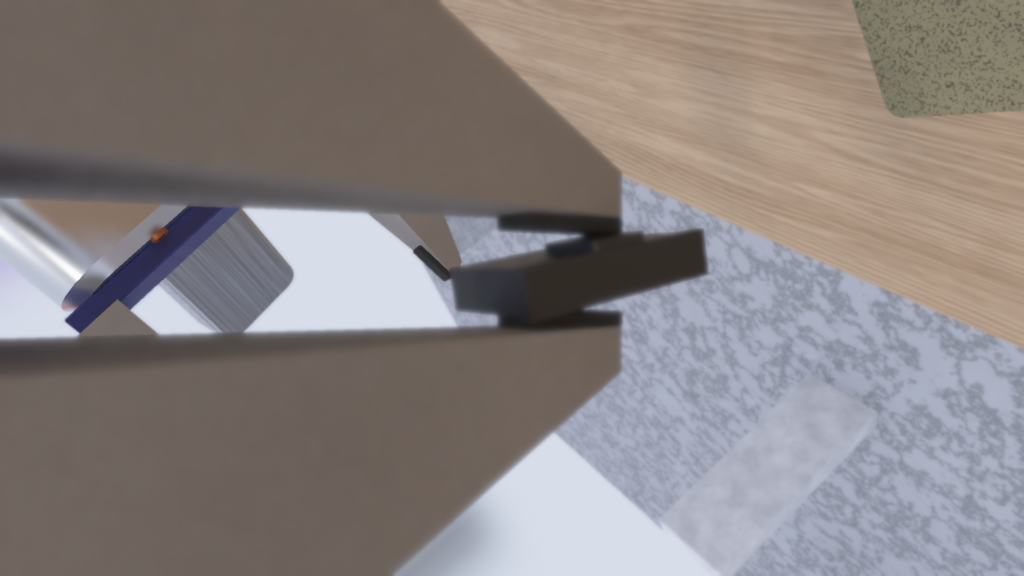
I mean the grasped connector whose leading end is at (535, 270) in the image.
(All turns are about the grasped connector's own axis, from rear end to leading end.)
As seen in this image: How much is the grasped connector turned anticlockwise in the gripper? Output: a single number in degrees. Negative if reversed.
+11
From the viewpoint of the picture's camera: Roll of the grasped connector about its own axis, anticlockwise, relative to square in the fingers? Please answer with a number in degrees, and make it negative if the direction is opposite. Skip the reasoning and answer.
+11
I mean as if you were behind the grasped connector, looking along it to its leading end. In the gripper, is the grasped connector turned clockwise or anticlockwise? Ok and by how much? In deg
Anticlockwise, 11°
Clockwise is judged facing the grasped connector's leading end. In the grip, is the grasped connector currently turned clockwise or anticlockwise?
Clockwise
